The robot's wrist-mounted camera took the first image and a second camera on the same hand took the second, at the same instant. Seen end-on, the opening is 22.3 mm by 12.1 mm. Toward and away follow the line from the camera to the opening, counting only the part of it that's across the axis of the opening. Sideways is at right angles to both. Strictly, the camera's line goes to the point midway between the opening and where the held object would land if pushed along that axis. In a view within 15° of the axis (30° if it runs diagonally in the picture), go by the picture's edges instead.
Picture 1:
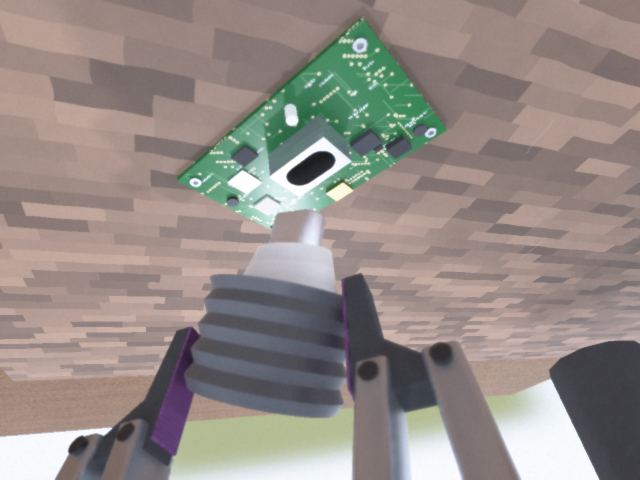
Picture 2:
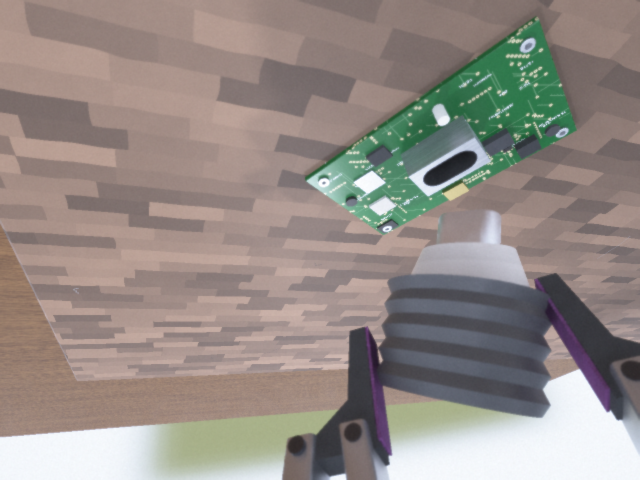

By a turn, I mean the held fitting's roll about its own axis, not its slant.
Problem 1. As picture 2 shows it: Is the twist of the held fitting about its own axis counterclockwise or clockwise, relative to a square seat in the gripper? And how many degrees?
20 deg counterclockwise
